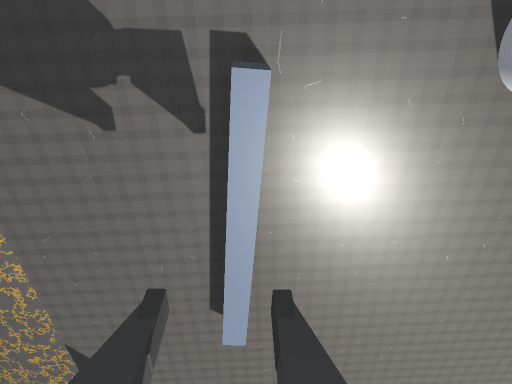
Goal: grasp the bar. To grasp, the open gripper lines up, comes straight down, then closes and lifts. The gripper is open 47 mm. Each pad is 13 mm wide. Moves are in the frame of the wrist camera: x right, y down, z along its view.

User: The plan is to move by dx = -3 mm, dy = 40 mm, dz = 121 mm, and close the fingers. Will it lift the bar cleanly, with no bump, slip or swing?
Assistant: Yes.

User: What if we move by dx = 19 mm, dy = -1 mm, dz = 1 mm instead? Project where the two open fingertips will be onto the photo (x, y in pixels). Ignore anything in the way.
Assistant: (211, 296) and (313, 297)

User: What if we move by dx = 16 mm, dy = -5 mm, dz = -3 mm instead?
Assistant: (202, 291) and (308, 291)

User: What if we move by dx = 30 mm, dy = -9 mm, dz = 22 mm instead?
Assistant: (237, 268) and (325, 269)

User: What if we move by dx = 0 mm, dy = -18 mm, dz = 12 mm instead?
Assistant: (175, 255) and (270, 256)

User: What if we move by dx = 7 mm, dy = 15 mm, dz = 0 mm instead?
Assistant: (182, 333) and (285, 333)

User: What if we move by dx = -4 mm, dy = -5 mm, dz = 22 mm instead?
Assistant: (171, 275) and (261, 276)

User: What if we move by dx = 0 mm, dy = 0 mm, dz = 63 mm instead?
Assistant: (196, 266) and (266, 266)
